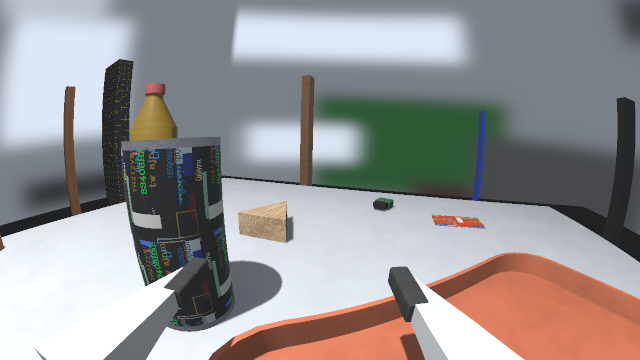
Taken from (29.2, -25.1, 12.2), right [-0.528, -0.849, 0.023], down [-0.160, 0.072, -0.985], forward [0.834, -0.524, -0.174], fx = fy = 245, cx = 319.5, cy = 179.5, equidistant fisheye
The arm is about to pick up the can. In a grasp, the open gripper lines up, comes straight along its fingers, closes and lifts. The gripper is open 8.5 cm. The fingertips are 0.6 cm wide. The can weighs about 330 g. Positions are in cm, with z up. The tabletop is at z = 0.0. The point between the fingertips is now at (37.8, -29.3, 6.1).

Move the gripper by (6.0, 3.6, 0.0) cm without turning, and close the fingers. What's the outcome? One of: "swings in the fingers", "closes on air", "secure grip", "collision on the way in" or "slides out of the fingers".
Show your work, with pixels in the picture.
Open fingertips: (150, 231) and (267, 243)
Their height above the table: 6.1 cm
Way in: a finger hits the can at (134, 245).
Answer: collision on the way in
